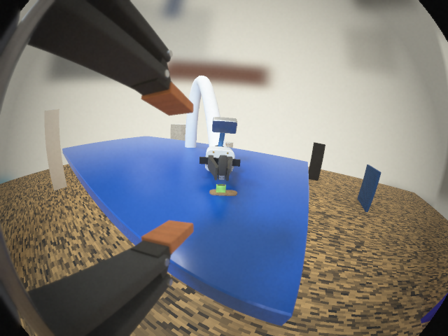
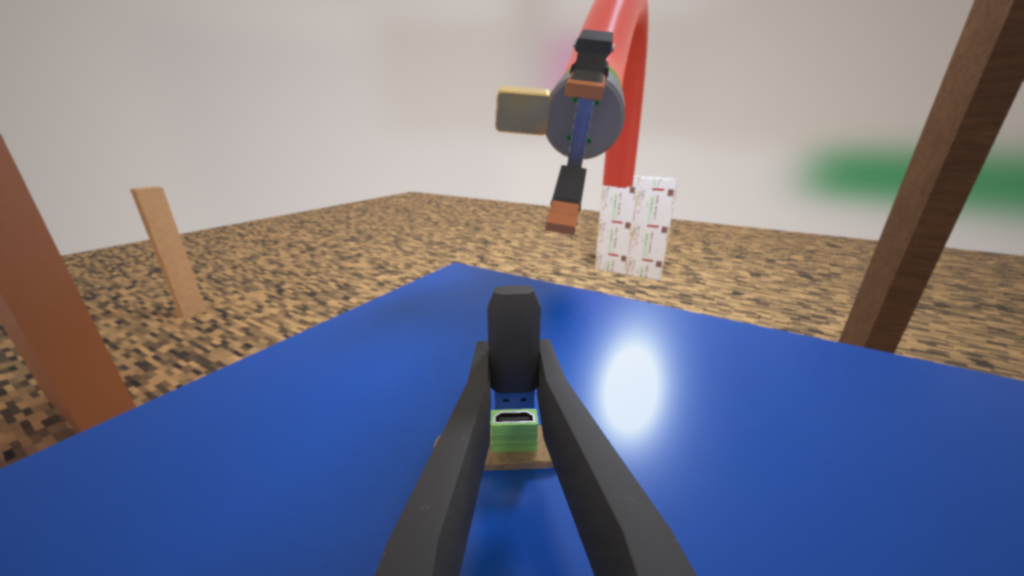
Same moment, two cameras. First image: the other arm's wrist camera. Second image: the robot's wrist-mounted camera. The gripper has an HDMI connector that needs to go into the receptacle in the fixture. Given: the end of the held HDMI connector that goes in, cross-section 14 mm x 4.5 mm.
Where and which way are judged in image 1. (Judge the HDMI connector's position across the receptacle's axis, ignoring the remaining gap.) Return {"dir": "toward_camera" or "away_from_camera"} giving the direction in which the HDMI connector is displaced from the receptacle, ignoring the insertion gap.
{"dir": "away_from_camera"}
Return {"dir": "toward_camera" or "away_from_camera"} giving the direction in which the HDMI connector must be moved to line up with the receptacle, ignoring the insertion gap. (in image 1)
{"dir": "toward_camera"}
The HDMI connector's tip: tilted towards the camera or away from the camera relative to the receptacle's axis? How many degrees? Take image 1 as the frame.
Towards, 1°
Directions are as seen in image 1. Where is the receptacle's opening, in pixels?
(221, 185)
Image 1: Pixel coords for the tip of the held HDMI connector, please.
(221, 179)
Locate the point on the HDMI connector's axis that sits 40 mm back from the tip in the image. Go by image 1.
(223, 158)
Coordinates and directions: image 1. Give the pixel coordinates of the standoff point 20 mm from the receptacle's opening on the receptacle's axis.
(221, 174)
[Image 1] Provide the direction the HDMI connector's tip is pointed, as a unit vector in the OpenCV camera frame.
[-0.08, 0.96, 0.26]
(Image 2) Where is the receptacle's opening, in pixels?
(514, 416)
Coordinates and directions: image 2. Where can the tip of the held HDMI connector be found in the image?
(514, 405)
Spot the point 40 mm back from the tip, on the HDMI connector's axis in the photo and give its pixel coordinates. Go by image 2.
(513, 306)
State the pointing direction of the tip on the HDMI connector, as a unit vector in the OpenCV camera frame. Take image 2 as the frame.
[0.01, 0.91, 0.41]
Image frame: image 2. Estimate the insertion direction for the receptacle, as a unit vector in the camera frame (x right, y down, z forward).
[0.00, 0.92, 0.39]
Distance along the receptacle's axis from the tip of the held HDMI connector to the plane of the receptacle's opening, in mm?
9.3 mm
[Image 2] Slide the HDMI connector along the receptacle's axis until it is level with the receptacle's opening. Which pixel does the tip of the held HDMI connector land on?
(514, 425)
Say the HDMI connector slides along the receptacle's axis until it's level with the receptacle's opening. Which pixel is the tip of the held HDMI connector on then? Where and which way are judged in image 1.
(221, 184)
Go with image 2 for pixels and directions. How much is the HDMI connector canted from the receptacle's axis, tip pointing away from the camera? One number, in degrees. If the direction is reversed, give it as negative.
+1
